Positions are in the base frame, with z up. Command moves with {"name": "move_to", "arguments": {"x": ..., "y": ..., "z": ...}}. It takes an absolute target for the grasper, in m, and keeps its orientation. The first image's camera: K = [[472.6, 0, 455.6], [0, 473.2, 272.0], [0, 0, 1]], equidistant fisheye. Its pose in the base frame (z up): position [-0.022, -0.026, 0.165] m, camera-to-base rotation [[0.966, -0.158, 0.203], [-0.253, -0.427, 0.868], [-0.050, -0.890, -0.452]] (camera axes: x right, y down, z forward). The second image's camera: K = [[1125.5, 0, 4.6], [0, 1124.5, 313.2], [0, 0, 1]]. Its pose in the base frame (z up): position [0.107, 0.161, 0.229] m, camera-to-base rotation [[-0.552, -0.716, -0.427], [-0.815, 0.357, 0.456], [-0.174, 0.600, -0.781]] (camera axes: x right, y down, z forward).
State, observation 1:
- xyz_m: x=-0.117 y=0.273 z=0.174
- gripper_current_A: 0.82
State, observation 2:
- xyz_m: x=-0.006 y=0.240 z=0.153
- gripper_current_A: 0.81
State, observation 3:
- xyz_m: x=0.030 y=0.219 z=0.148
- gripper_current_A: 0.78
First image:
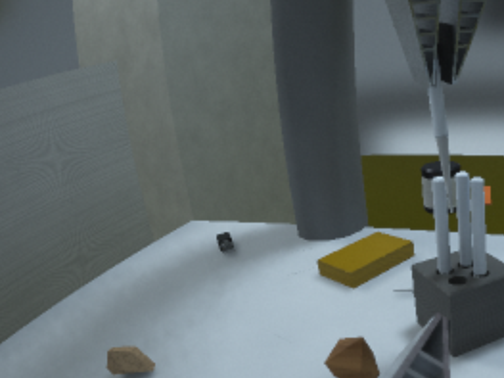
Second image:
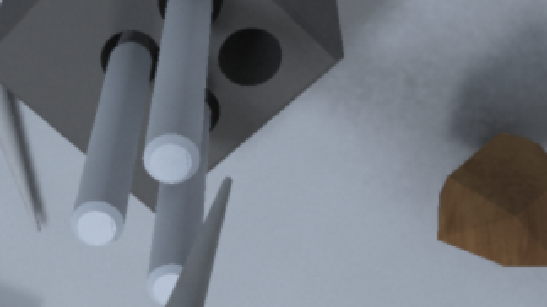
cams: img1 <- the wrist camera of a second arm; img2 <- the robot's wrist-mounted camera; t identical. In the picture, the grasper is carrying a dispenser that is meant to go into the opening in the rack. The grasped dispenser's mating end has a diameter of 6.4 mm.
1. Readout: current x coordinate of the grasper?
0.030 m
